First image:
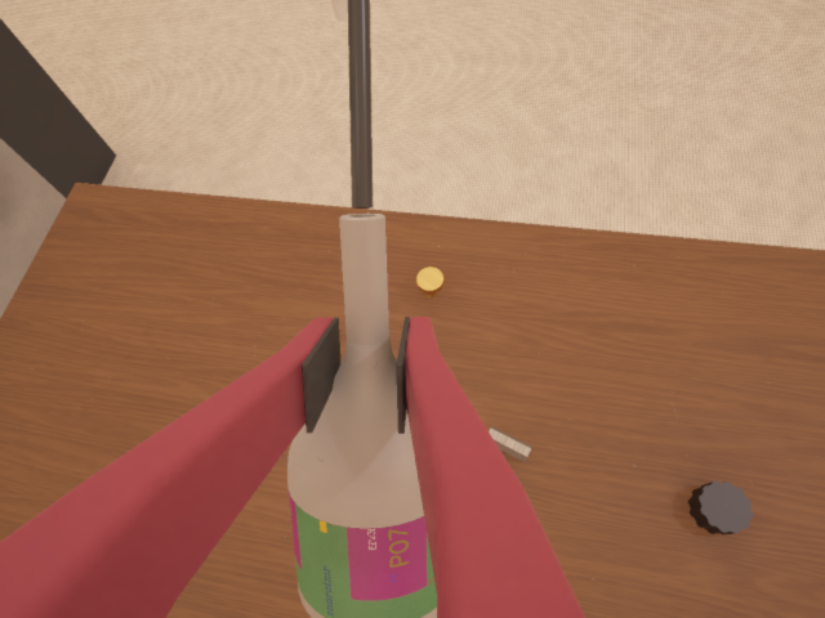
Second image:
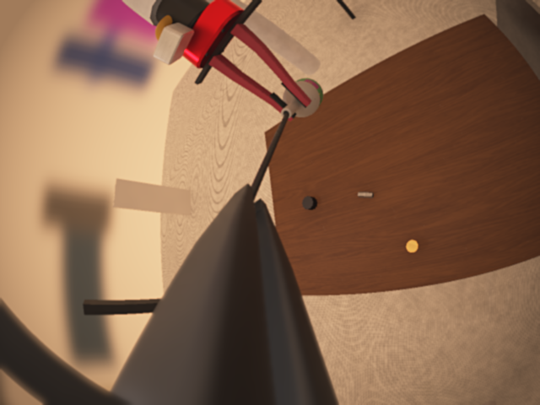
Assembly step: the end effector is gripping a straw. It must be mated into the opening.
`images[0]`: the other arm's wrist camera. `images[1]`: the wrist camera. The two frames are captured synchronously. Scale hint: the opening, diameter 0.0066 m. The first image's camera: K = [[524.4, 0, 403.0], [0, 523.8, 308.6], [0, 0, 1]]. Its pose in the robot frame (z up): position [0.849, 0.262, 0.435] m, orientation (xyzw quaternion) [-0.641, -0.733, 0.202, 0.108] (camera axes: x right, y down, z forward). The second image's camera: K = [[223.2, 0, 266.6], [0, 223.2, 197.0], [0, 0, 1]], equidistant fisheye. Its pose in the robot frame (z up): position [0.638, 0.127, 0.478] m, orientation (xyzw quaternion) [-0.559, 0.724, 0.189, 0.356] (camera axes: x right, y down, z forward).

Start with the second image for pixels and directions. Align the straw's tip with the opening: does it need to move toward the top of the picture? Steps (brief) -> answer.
Tip at (286, 115), opening at (286, 113)
Gap along the axis ≈ 1.7 mm
Pushed straight in, it lands at (287, 114)
Its miss has a component of 0.9 px toward the bottom of the picture
Scale that way ≈ 0.94 px/mm
Offset = 0.9 / 0.94 = 1.0 mm
Answer: Yes

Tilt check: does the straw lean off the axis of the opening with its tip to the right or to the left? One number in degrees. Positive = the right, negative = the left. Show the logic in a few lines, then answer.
Tip at (286, 115)
50 mm back along its center line: (275, 139)
If it were straight, that would be at (269, 132)
The difference has a component of 6.4 px to the right
At about 1.2 px/mm, that's 6.4 / 1.2 = 5.3 mm
Its rear end leans asin(5.3 / 50) = 6° that way, so its tip points to the left
Answer: -6

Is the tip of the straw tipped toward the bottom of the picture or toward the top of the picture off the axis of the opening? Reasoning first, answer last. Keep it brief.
Tip at (286, 115)
50 mm back along its center line: (275, 139)
If it were straight, that would be at (269, 132)
The difference has a component of 6.1 px toward the bottom of the picture
At about 1.14 px/mm, that's 6.1 / 1.14 = 5.4 mm
Its rear end leans asin(5.4 / 50) = 6° that way, so its tip points toward the top of the picture
Answer: Up
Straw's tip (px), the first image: (362, 207)
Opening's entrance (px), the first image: (362, 215)
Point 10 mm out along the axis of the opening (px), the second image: (283, 116)
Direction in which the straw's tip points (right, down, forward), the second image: [0.25, -0.69, 0.68]
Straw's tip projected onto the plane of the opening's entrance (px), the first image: (362, 215)
